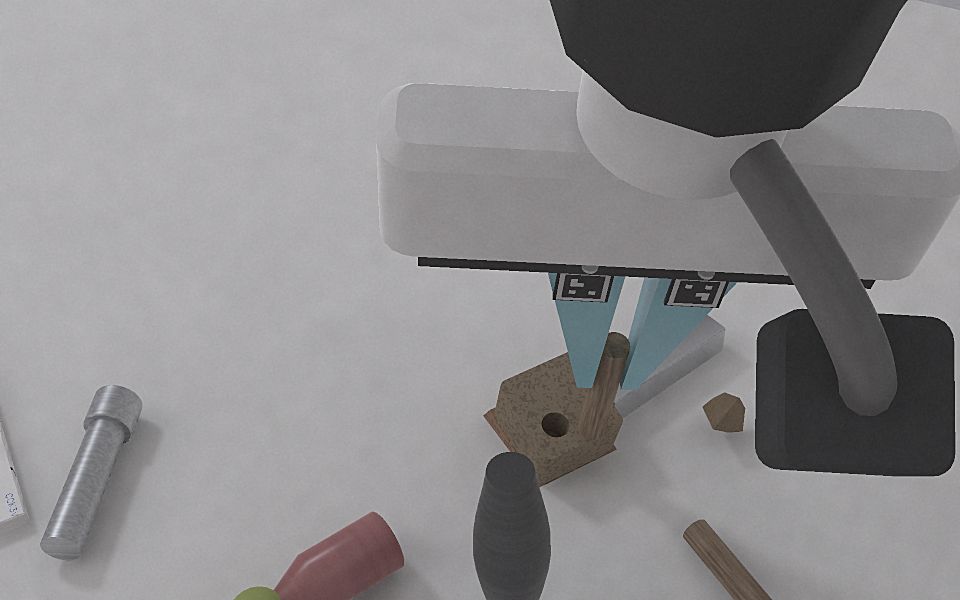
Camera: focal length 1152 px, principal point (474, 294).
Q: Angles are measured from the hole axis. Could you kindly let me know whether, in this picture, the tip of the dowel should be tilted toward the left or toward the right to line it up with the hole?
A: The tip should be tilted toward the left.

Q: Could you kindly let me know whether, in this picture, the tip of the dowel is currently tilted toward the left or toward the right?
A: The tip is tilted toward the right.

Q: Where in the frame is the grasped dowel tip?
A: (591, 427)

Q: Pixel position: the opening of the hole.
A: (555, 424)

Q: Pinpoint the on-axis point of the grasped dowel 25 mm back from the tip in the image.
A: (600, 395)

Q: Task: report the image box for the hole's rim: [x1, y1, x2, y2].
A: [541, 412, 569, 437]

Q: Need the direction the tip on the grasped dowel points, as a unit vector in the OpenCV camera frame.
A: [-0.05, 0.56, 0.83]

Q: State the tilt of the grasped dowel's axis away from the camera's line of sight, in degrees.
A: 29

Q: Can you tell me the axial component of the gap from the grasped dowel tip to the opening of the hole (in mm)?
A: 1

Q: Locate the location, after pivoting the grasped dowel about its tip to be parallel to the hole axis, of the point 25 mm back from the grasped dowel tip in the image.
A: (603, 396)

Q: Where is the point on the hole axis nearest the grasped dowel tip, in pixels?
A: (555, 423)

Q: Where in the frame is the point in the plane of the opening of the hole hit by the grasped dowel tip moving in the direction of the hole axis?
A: (591, 428)
